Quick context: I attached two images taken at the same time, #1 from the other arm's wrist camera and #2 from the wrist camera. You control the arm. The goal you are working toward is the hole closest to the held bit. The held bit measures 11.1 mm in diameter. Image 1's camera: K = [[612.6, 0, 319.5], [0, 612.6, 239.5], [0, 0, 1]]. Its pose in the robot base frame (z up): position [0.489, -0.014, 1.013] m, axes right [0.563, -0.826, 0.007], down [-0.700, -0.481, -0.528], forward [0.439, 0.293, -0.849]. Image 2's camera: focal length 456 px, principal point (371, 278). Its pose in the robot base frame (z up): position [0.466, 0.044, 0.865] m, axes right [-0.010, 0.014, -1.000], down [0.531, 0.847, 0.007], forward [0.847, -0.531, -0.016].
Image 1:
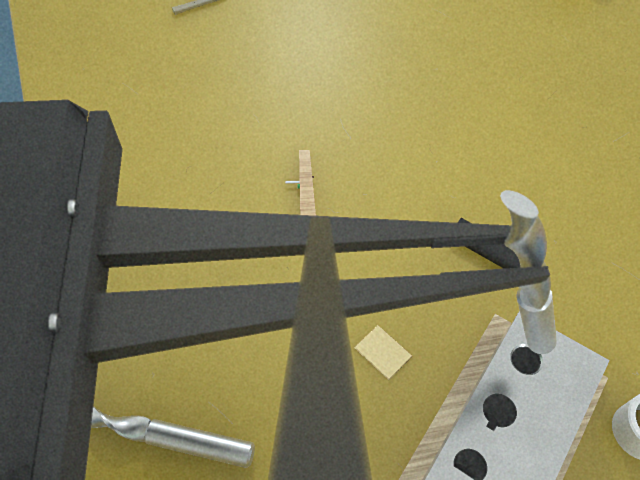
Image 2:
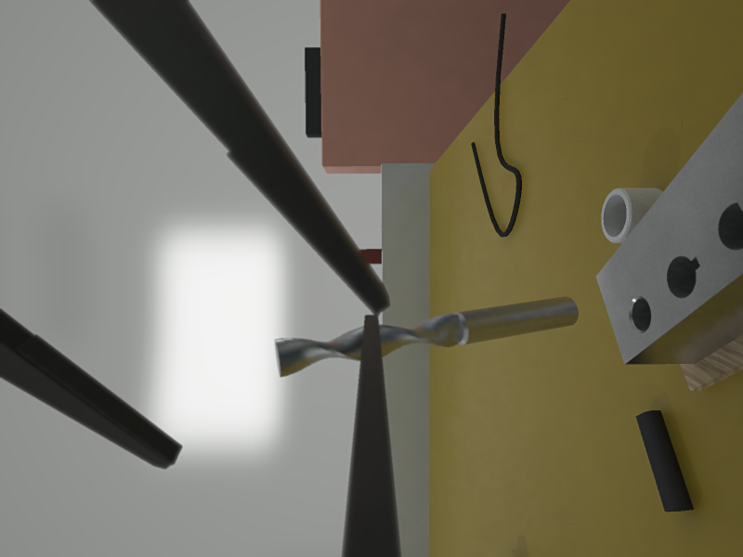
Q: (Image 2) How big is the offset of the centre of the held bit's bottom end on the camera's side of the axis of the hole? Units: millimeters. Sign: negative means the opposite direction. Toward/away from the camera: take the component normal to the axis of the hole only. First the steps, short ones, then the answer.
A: Image 2: leading end at (569, 310), hole at (639, 314)
Image 1: leading end at (541, 341), hole at (526, 359)
Let g be the gap along the axis, d the offset away from image 2's camera, and s the offset downward in image 2
s ≈ -1.7 mm
In image 2 it looks 22.6 mm out along the axis: 0.85 g + 0.52 d = 22.6
In image 1 it looks 9.2 mm out along the axis: 0.47 g + 0.84 d + 0.28 s = 9.2
Solving: g = 29.7 mm, d = -5.1 mm
Answer: 5.1
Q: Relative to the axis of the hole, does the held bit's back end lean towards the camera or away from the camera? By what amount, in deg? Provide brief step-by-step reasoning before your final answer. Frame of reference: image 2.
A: If it were straight, the held bit would be seen about 66° from end-on
It's seen about 46° from end-on
Its back end leans 66 - 46 = 20° towards the camera, so its leading end points away from the camera
Answer: 20 degrees towards
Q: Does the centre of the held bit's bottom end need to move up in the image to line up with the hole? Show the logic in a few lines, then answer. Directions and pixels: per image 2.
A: Leading end at (569, 310), hole at (639, 314)
Gap along the axis ≈ 29.4 mm
Pushed straight in, it lands at (647, 310)
Its miss has a component of 4.4 px up in the image
Scale that way ≈ 2.65 px/mm
Offset = 4.4 / 2.65 = 1.7 mm
Answer: No
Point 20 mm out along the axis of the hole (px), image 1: (541, 341)
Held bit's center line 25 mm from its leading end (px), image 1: (538, 319)
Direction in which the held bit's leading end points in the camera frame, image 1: [0.35, 0.45, 0.82]
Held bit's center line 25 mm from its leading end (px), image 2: (514, 319)
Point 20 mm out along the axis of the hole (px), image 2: (587, 315)
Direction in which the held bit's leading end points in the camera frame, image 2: [0.93, -0.10, 0.36]
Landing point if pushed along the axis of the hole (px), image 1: (520, 367)
